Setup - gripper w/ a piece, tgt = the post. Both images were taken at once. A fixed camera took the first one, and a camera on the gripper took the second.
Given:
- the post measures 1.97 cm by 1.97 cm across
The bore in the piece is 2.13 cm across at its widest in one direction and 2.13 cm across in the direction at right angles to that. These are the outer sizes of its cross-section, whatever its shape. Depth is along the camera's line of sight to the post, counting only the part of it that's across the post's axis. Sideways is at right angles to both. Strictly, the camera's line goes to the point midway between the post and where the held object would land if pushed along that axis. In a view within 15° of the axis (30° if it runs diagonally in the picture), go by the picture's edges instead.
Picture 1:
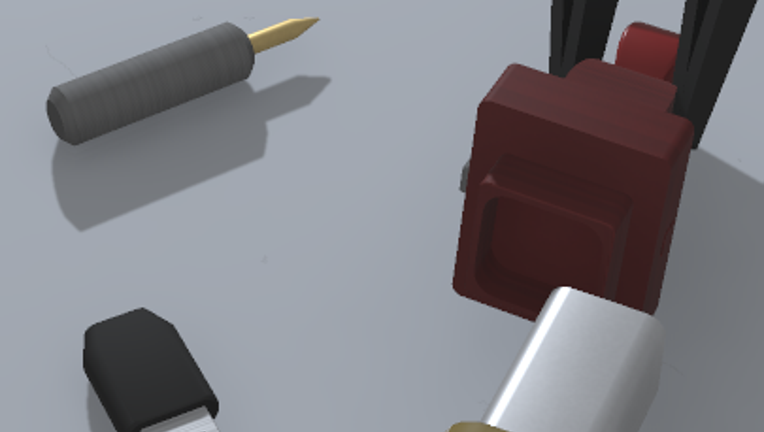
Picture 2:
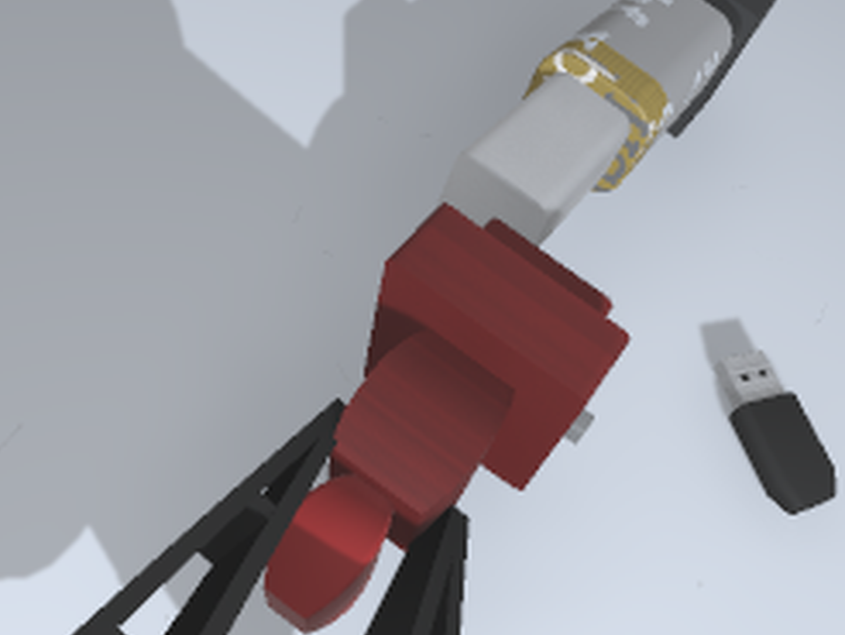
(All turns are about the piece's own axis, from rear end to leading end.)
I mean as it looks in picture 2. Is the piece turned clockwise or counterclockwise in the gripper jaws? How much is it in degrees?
19° counterclockwise
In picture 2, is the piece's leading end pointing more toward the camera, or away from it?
away
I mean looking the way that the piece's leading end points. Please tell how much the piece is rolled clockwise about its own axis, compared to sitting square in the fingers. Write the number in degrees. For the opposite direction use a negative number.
-19
